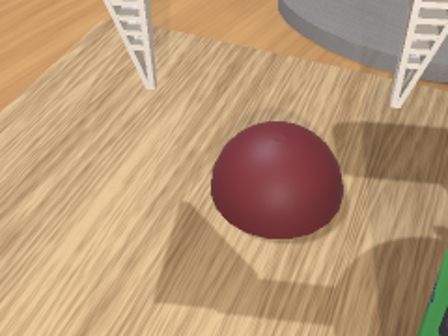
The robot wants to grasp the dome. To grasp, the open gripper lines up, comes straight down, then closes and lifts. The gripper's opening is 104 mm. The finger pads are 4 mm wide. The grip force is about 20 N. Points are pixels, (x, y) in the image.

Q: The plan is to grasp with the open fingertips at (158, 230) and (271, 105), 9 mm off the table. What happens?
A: A finger catches its edge, and pushes it aside.
